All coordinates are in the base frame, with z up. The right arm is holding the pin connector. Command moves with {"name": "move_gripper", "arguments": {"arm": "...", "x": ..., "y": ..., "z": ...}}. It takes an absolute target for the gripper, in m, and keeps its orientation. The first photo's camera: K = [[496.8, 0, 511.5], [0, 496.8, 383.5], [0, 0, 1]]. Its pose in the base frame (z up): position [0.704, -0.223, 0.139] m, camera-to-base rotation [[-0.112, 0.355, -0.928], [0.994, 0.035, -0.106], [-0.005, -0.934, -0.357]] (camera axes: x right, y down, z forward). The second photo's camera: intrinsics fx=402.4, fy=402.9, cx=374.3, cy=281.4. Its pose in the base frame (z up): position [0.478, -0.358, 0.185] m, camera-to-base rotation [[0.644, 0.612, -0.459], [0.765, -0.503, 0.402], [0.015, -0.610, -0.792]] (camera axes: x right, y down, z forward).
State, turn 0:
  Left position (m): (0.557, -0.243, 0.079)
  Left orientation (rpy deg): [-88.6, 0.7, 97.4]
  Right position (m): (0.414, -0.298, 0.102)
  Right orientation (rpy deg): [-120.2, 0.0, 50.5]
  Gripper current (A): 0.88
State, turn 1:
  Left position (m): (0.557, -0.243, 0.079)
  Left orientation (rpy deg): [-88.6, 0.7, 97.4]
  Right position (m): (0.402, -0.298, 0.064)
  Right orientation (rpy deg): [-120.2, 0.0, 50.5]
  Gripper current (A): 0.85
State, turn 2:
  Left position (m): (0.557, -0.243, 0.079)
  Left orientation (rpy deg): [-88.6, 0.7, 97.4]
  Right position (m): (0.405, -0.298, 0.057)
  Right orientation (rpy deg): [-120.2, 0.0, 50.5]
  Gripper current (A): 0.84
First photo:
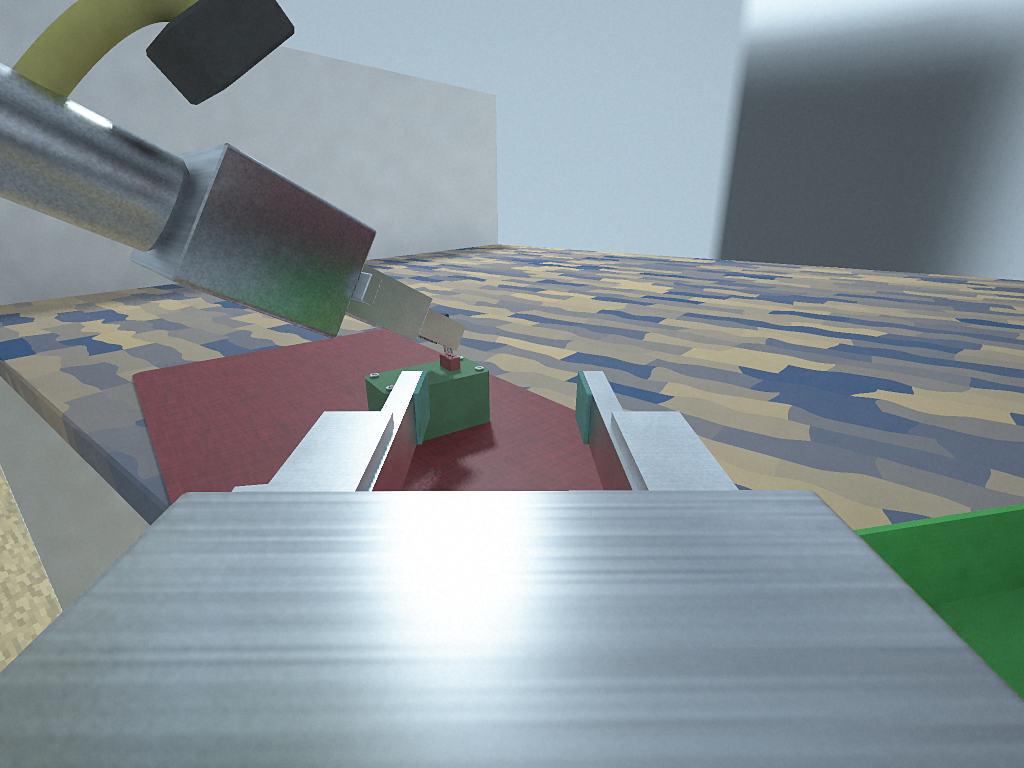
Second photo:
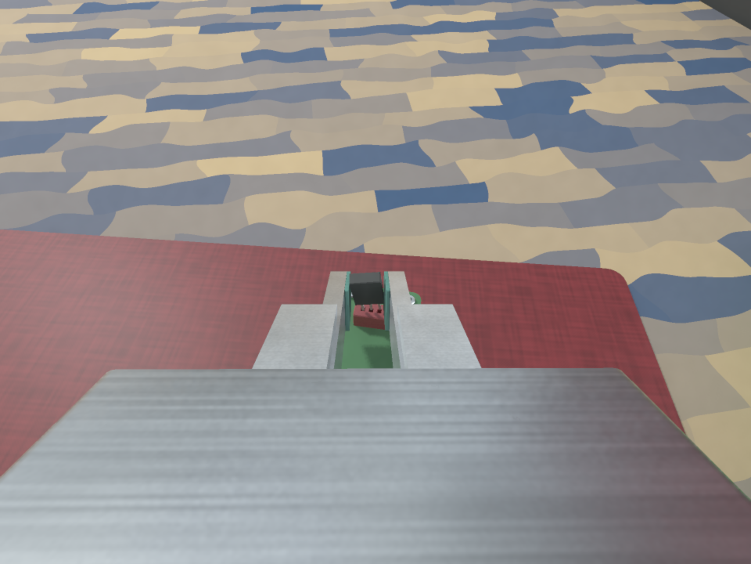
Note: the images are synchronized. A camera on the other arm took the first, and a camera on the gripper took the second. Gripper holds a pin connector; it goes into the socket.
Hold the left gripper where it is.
{"name": "move_gripper", "arguments": {"arm": "left", "x": 0.557, "y": -0.243, "z": 0.079}}
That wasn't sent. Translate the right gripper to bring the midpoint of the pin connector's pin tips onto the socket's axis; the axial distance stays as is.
{"name": "move_gripper", "arguments": {"arm": "right", "x": 0.404, "y": -0.298, "z": 0.057}}
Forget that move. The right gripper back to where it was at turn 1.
{"name": "move_gripper", "arguments": {"arm": "right", "x": 0.402, "y": -0.298, "z": 0.064}}
